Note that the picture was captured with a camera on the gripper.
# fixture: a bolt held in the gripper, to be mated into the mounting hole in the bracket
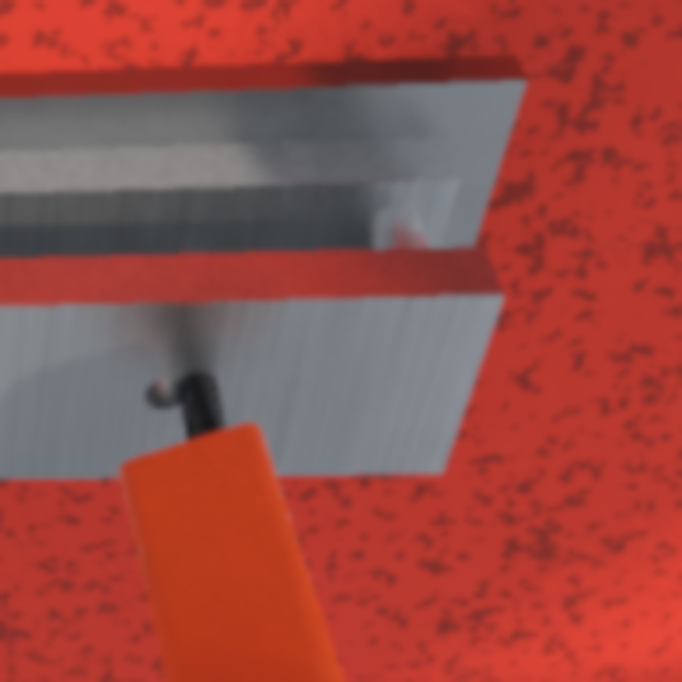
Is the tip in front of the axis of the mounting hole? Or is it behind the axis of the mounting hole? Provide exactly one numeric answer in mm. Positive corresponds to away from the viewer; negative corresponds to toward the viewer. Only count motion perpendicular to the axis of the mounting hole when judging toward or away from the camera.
-1
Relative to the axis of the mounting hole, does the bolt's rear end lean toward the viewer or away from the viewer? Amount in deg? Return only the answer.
Toward, 1°
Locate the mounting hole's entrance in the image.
(166, 394)
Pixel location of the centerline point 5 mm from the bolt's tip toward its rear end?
(203, 418)
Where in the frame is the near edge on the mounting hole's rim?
(163, 379)
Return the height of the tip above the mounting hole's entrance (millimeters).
0 mm
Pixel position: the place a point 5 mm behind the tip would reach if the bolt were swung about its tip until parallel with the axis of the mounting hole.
(204, 418)
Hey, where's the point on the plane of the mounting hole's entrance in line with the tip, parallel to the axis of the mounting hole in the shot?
(196, 383)
